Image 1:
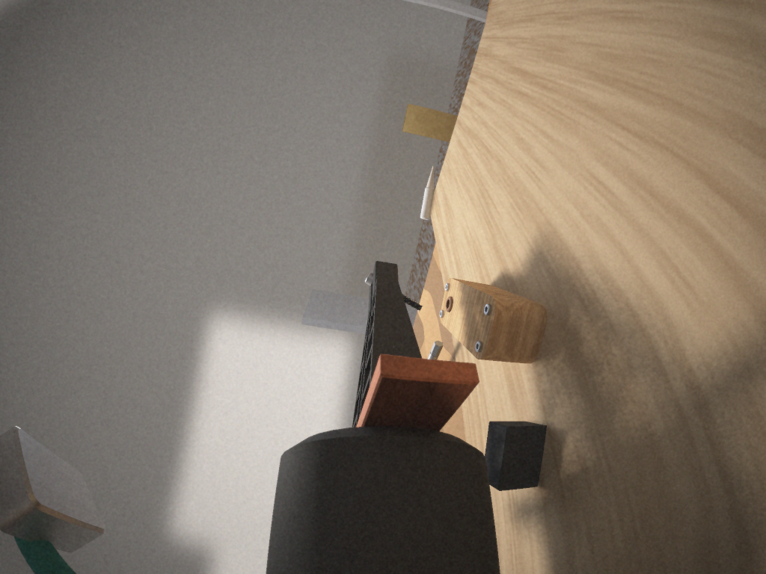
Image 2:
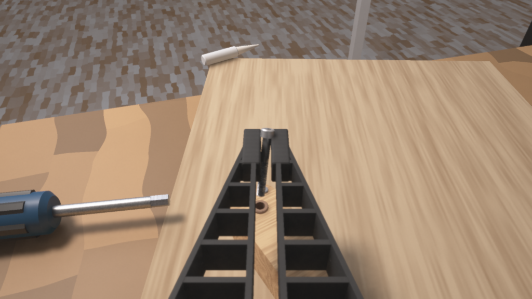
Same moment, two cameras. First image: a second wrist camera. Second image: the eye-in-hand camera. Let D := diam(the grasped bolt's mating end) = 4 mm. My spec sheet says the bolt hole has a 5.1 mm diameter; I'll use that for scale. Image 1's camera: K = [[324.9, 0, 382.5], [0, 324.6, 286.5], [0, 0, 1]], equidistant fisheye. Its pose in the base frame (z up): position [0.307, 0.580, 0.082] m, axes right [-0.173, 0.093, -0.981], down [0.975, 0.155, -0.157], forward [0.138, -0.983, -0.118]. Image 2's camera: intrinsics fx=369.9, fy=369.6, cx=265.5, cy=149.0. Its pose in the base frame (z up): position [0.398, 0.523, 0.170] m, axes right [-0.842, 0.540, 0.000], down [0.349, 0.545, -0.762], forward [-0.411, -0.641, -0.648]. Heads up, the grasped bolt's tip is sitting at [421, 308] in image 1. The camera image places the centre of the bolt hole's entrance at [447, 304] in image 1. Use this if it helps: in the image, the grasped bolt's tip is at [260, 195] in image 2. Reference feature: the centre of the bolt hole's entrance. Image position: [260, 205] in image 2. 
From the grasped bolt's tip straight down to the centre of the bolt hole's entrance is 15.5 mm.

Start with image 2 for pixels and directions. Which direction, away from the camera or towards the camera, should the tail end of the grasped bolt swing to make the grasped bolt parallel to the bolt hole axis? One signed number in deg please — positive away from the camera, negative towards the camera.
-25
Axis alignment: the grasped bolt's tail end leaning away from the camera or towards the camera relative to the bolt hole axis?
Away
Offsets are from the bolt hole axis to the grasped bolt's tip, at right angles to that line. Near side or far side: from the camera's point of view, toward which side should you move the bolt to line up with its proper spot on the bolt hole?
Far side
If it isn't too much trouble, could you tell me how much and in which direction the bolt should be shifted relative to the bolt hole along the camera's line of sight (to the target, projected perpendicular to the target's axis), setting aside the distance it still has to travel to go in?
7.2 mm away from the camera
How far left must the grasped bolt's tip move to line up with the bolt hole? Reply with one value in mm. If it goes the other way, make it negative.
0.3
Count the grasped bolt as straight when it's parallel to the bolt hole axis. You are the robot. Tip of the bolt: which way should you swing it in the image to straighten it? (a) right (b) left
a
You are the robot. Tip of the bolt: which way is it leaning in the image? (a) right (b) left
b
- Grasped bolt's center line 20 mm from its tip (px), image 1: [387, 288]
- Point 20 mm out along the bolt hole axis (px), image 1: [411, 298]
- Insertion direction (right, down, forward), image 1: [0.98, 0.16, 0.12]
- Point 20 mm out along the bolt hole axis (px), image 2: [259, 177]
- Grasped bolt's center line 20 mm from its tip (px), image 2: [265, 154]
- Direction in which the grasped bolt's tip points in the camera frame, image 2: [-0.11, 0.96, 0.26]
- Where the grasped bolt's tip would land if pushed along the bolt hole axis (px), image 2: [260, 216]
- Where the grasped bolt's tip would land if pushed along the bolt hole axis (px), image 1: [450, 313]
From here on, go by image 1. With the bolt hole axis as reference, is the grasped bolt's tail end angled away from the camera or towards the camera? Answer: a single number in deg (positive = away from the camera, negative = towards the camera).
15
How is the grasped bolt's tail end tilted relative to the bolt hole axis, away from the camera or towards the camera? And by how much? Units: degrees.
15° away
